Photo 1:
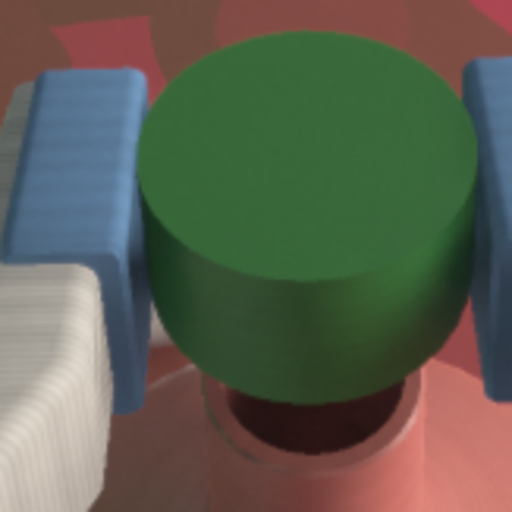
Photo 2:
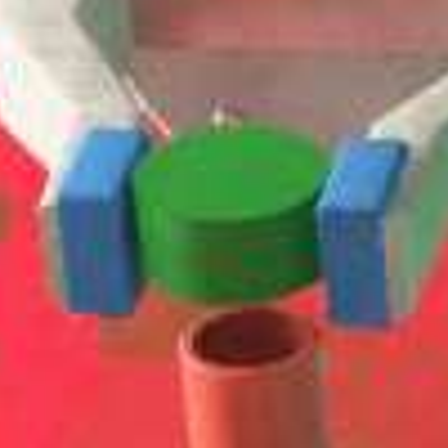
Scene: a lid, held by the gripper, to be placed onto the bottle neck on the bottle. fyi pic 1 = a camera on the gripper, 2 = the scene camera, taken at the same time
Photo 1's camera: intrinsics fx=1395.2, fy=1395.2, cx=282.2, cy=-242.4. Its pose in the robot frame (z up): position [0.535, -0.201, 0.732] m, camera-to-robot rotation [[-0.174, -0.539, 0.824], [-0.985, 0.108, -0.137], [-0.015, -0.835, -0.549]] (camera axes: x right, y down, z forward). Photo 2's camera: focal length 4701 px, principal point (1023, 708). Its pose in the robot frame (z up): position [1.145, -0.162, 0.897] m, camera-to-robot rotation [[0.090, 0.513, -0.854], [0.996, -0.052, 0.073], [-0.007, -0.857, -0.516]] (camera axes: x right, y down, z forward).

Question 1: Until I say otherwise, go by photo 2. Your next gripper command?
It's lined up and straight, so push it straight on.
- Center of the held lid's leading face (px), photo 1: (309, 263)
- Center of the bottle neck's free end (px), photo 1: (312, 369)
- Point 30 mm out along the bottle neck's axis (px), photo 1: (305, 86)
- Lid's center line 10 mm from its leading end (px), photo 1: (307, 167)
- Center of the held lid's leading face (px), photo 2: (241, 259)
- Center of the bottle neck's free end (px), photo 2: (250, 338)
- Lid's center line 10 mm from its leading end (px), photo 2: (233, 189)
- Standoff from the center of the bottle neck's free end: 12 mm
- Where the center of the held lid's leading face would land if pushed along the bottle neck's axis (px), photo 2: (250, 340)
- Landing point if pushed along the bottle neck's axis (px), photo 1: (312, 365)
